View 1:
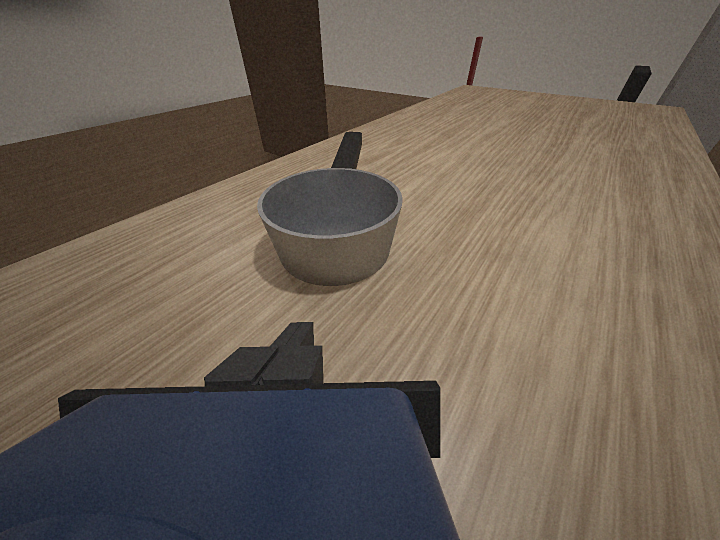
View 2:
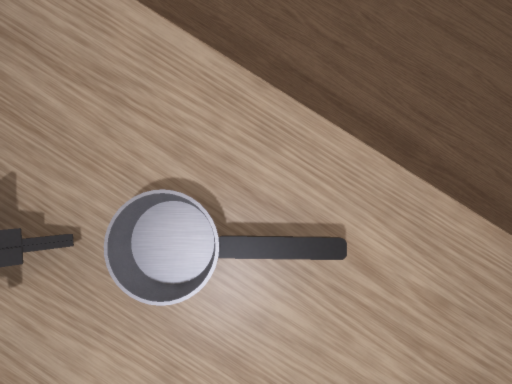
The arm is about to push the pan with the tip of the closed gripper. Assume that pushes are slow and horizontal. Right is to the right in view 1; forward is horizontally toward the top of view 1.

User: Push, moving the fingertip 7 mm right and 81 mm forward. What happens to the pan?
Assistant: It slides along with almost no turn.
